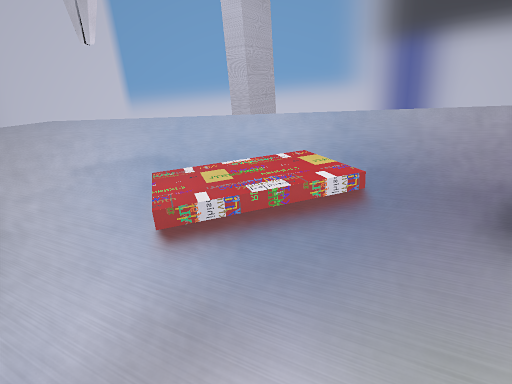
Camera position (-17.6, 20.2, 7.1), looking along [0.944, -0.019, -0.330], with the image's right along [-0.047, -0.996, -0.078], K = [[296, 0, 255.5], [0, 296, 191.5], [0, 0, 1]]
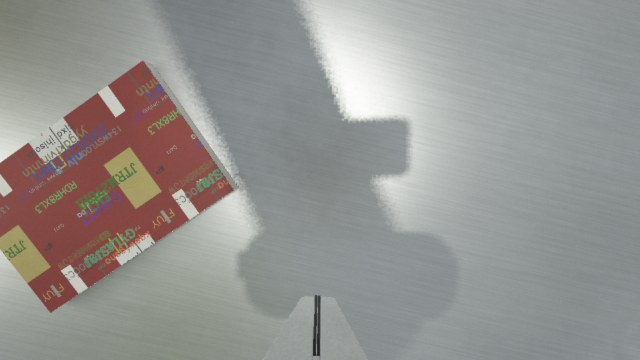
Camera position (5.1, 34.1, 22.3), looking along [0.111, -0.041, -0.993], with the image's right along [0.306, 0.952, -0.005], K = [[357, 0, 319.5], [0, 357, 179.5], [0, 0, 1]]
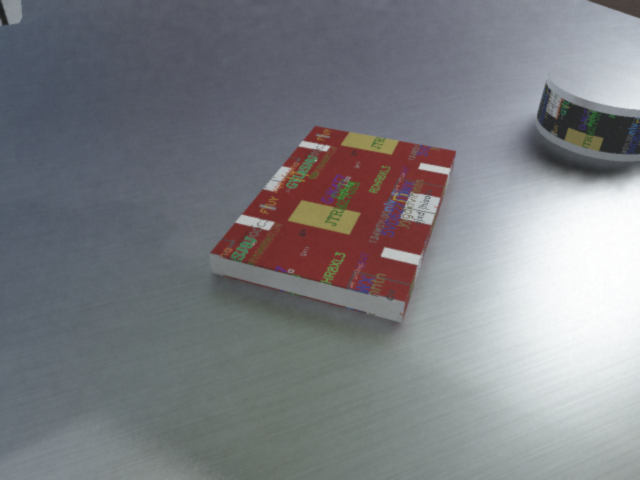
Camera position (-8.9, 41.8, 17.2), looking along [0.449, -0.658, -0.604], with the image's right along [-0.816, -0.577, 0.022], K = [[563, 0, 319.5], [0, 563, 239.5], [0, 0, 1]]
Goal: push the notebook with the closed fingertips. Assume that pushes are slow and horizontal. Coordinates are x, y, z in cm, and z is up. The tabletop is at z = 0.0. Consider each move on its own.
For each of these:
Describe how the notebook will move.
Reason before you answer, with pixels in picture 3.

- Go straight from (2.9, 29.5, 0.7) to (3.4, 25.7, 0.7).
Center of mass: (349, 204)
Path: (251, 312) to (296, 260)
Looking along the push, its line passes 0.1 cm left of the center of mass.
That leaves almost no lever to turn it.
Answer: It slides along with almost no turn.

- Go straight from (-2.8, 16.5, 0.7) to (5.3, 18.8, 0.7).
Center of mass: (349, 204)
Path: (498, 215) to (343, 184)
Looking along the push, its line passes 1.7 cm right of the center of mass.
Pushing on the right turns it counterclockwise.
Answer: It slides, and turns counterclockwise by about 25° (seen from above).
